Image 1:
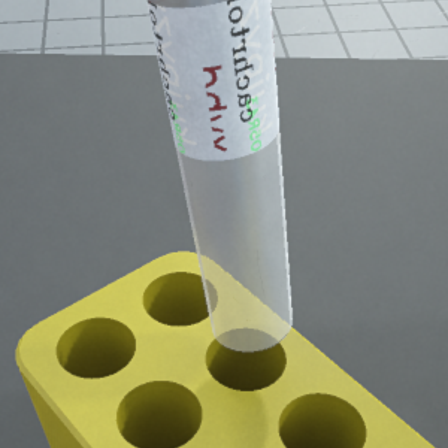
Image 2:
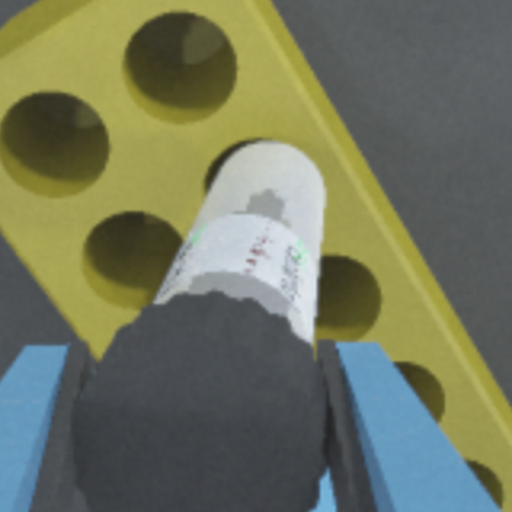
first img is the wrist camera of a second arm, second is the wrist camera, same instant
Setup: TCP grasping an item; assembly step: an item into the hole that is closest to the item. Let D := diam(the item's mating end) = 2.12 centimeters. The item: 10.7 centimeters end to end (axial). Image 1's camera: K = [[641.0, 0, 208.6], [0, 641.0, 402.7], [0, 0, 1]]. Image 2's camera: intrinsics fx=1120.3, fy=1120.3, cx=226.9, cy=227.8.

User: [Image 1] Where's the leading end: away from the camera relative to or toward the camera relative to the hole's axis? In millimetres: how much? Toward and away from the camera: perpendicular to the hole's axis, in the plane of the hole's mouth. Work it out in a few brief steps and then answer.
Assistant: Image 1: leading end at (252, 325), hole at (245, 358)
Image 2: leading end at (269, 194), hole at (257, 190)
Let g be the gap along the axis, d the offset away from image 1's camera, and s the offset to the right in image 1
s ≈ 1.1 mm
In image 1 it looks 8.8 mm out along the axis: 0.63 g + 0.78 d = 8.8
In image 2 it looks 1.1 mm out along the axis: 0.35 g - 0.87 d + 0.33 s = 1.1
Solving: g = 10.0 mm, d = 3.2 mm
=> 3.2 mm away
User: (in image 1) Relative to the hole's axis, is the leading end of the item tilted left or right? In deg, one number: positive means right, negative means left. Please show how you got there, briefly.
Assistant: Leading end at (252, 325)
50 mm back along its center line: (228, 147)
If it were straight, that would be at (264, 157)
The difference has a component of 36.9 px left
At about 4.92 px/mm, that's 36.9 / 4.92 = 7.5 mm
Its tail end leans asin(7.5 / 50) = 9° that way, so its leading end points right
=> +9
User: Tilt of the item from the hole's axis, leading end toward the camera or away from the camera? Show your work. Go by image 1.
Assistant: If it were straight, the item would be seen about 42° from end-on
It's seen about 47° from end-on
Its tail end leans 47 - 42 = 5° away from the camera, so its leading end points toward the camera
=> Toward
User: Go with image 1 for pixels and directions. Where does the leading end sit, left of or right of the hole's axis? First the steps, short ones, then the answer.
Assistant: Leading end at (252, 325), hole at (245, 358)
Gap along the axis ≈ 10.0 mm
Pushed straight in, it lands at (250, 349)
Its miss has a component of 4.0 px right
Scale that way ≈ 3.63 px/mm
Offset = 4.0 / 3.63 = 1.1 mm
=> Right
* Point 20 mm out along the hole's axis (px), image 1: (249, 307)
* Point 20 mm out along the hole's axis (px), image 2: (263, 228)
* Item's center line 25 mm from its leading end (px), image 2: (259, 230)
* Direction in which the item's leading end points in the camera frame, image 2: [0.11, -0.27, 0.96]
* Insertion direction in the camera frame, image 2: [-0.02, -0.38, 0.92]
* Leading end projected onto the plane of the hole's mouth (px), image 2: (266, 177)
